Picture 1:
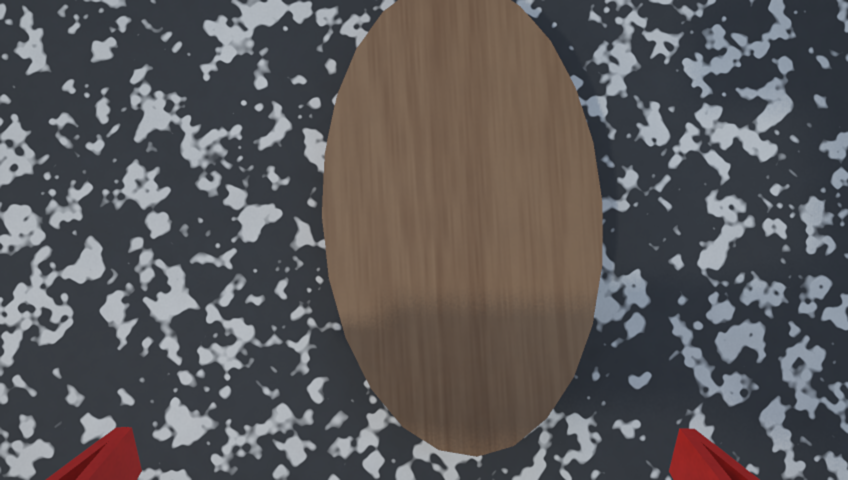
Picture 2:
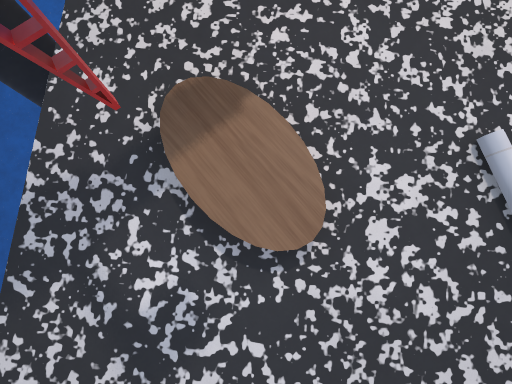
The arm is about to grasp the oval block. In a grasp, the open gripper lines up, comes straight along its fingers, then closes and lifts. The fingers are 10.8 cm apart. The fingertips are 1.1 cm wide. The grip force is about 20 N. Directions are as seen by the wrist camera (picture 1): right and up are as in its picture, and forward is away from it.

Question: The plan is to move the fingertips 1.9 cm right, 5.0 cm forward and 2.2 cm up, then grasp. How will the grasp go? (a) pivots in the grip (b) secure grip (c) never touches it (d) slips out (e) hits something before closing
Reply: b
